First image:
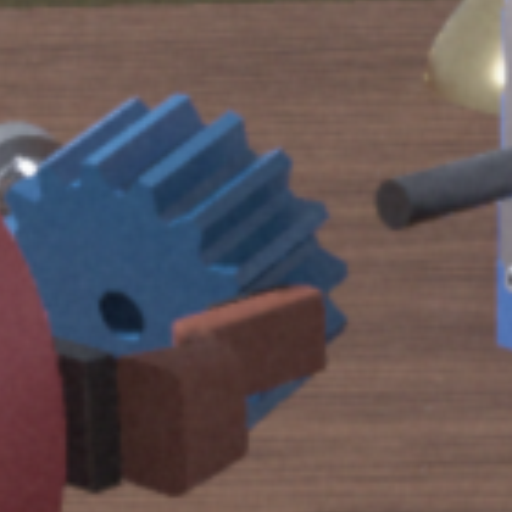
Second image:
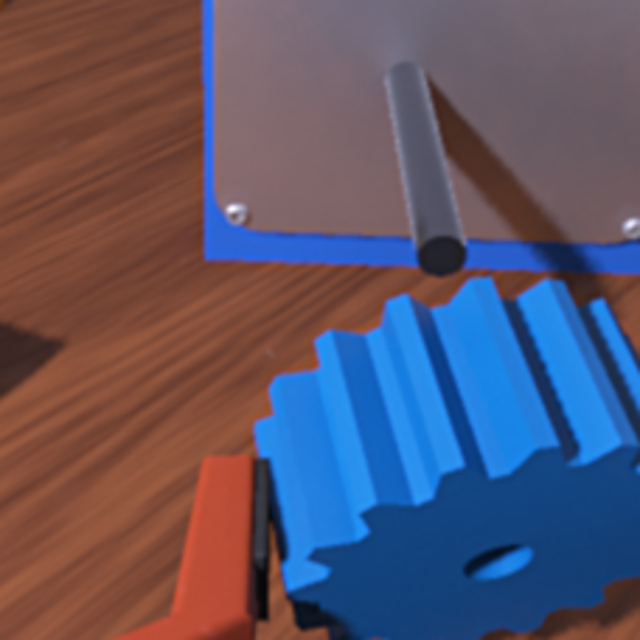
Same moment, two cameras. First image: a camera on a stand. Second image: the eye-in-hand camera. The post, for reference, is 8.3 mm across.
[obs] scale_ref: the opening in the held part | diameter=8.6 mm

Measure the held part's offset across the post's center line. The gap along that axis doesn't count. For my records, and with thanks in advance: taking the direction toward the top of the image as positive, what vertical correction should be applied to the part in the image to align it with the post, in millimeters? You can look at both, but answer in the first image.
-1.6 mm
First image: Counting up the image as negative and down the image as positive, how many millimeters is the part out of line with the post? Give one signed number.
-1.6 mm
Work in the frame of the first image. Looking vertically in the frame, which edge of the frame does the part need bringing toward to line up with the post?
The bottom edge
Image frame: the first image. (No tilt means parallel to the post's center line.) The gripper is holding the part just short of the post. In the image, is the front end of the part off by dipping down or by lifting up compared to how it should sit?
up
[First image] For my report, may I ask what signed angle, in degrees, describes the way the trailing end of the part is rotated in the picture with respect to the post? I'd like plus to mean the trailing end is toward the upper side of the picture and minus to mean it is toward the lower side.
-17°
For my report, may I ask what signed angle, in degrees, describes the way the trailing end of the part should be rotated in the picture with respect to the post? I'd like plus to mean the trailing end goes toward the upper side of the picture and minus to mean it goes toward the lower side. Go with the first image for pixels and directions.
+17°
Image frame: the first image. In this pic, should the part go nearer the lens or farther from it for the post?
Nearer
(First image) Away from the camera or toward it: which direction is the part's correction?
Toward the camera.
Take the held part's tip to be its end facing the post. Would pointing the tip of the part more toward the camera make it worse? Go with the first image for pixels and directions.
No
